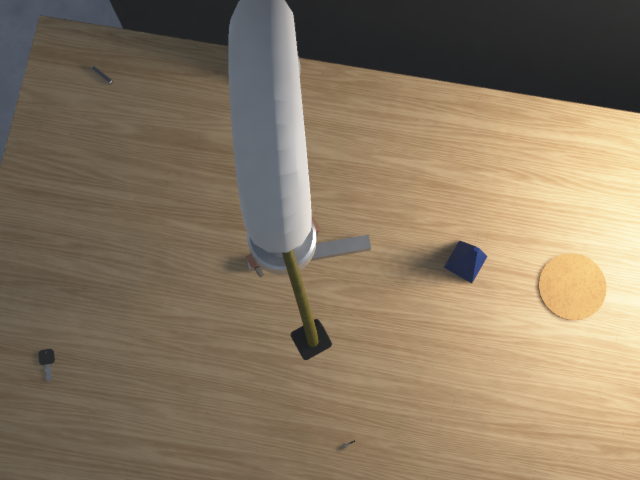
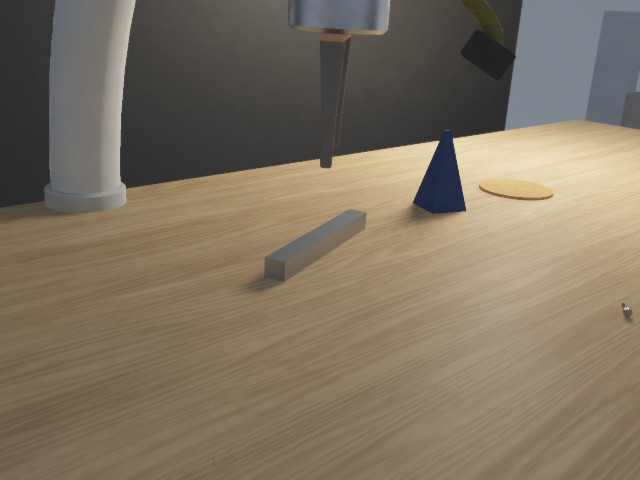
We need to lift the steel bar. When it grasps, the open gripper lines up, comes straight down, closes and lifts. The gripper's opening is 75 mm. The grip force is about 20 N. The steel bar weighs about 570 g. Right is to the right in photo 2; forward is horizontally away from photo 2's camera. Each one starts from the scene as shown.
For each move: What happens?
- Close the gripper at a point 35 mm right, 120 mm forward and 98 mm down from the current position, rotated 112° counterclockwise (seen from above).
A finger catches its edge, and pushes it aside.
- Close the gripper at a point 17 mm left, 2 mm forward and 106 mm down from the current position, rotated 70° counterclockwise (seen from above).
A finger hits the table on the way in.
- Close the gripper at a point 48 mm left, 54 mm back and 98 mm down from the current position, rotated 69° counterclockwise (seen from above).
The fingers miss it, and close on air.
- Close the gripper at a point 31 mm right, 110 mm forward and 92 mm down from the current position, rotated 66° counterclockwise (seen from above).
It swings in the fingers, since they grip too far from its center of mass.
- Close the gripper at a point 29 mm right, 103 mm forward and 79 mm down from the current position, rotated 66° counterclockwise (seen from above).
The fingers miss it, and close on air.
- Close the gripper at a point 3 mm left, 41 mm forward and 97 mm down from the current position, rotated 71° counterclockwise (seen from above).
It's held firmly, and lifts cleanly.
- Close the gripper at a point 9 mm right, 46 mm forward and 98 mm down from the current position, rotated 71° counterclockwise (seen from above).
It's held firmly, and lifts cleanly.
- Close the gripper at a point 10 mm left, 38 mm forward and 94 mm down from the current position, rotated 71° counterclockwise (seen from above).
It's held firmly, and lifts cleanly.
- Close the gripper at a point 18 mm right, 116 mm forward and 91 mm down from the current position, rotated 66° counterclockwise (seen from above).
It swings in the fingers, since they grip too far from its center of mass.
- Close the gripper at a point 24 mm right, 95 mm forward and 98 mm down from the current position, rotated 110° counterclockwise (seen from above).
It swings in the fingers, since they grip too far from its center of mass.
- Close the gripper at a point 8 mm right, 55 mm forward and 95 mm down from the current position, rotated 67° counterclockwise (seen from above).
It's held firmly, and lifts cleanly.
